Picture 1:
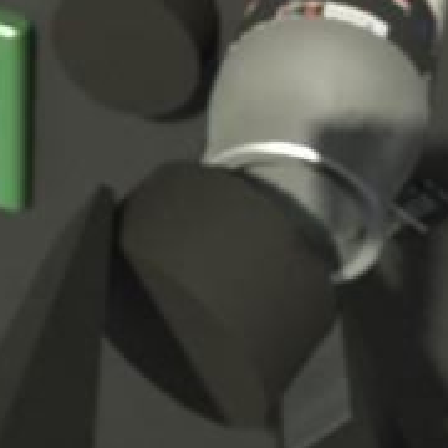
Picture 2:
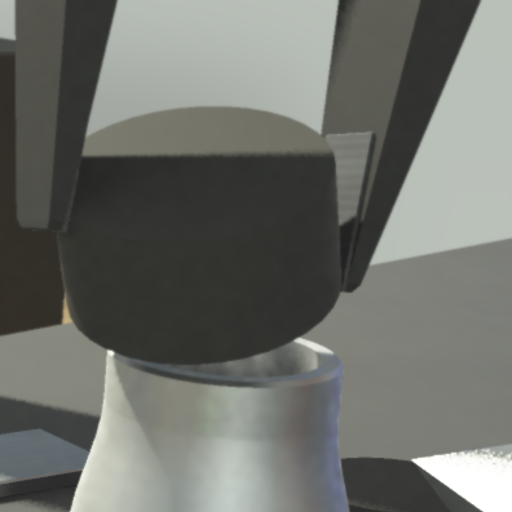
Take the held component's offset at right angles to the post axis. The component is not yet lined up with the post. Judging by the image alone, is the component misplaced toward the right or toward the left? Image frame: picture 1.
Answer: Toward the left
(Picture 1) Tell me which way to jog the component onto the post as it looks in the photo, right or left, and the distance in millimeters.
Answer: Right, 7.0 millimeters
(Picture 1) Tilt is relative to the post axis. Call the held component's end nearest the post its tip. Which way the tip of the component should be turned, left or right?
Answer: It should be turned to the left.
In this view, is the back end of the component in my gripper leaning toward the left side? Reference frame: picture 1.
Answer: Yes
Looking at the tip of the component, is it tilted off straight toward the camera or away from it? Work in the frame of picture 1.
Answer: Toward
